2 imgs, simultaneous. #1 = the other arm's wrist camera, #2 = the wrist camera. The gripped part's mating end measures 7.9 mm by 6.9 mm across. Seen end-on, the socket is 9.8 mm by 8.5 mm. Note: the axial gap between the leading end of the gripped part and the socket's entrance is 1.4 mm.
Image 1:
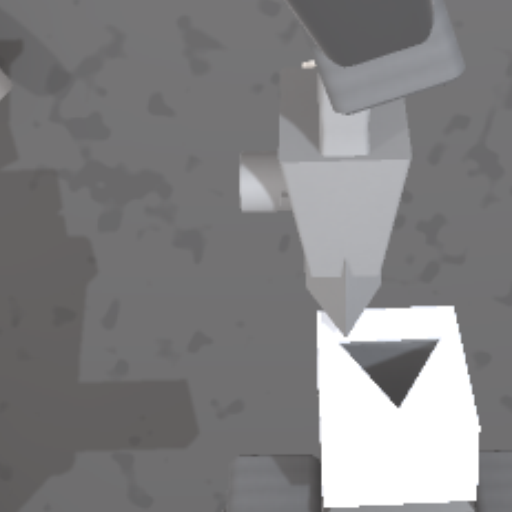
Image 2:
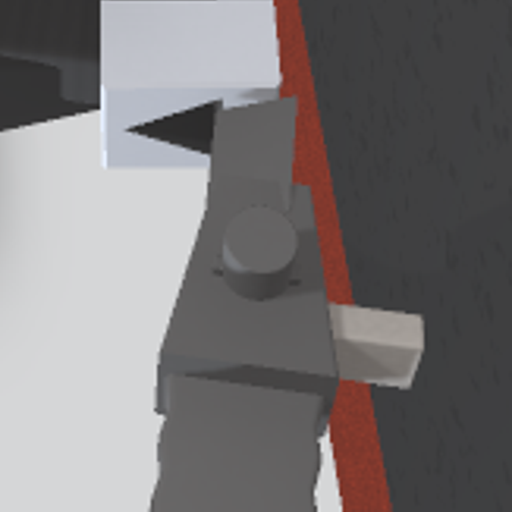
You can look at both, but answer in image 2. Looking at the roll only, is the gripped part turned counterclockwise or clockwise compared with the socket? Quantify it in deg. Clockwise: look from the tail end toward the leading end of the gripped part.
1° clockwise
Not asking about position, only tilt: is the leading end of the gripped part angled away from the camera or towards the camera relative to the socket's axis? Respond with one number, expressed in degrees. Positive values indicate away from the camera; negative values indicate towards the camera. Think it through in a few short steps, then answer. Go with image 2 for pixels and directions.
If it were straight, the gripped part would be seen about 58° from end-on
It's seen about 58° from end-on
Its tail end leans 58 - 58 = 0°
Answer: 0
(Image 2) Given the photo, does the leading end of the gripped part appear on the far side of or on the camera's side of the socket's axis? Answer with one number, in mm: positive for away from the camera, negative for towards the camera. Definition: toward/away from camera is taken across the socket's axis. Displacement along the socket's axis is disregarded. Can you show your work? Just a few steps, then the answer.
Image 2: leading end at x=267, y=116, socket at x=188, y=129
Image 1: leading end at x=344, y=304, socket at x=392, y=362
Let g be the gap along the axis, d the offset away from image 2's camera, and s the offset to the right in image 2
s ≈ 7.2 mm
In image 2 it looks -0.9 mm out along the axis: 0.85 g + 0.52 d - 0.02 s = -0.9
In image 1 it looks -5.0 mm across the axis (right is positive): 0.98 d - 0.18 s = -5.0
Solving: g = 1.4 mm, d = -3.8 mm
Answer: -3.8
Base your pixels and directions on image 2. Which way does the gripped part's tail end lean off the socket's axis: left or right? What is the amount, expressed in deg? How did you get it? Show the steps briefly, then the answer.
Leading end at x=267, y=116
30 mm back along its center line: x=238, y=459
If it were straight, that would be at x=296, y=463
The difference has a component of 57.9 px left
At about 13.33 px/mm, that's 57.9 / 13.33 = 4.3 mm
Its tail end leans asin(4.3 / 30) = 8° that way, so its leading end points right
Answer: 8° left
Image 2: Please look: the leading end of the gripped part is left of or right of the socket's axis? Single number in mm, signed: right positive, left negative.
7.2
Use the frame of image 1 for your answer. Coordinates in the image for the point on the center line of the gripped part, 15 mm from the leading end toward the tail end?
x=343, y=194
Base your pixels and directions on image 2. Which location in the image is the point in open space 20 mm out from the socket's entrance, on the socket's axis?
x=197, y=342
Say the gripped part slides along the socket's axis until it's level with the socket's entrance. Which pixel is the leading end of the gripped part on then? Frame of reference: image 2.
x=266, y=102
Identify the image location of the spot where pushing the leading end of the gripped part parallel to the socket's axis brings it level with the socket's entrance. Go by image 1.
x=344, y=315
